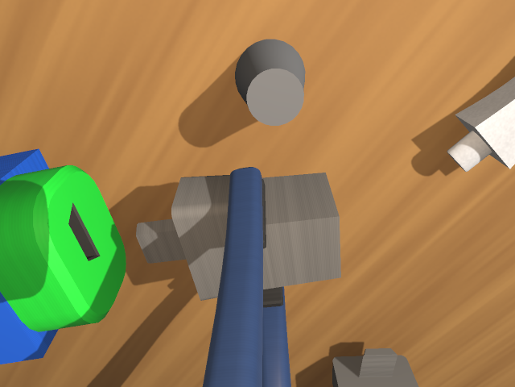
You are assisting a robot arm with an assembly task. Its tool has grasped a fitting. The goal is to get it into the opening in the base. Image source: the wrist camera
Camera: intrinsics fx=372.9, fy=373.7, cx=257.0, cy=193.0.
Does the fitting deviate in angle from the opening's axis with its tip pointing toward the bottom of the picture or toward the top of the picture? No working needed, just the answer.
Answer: up
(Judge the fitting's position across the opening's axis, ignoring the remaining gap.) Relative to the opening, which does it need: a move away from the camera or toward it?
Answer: toward
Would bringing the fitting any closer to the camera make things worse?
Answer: No
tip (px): [143, 246]
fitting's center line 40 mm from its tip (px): [302, 227]
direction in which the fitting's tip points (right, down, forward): [-0.99, 0.12, 0.07]
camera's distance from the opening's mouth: 10.0 cm
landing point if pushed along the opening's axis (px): [95, 254]
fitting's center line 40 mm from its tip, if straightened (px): [300, 218]
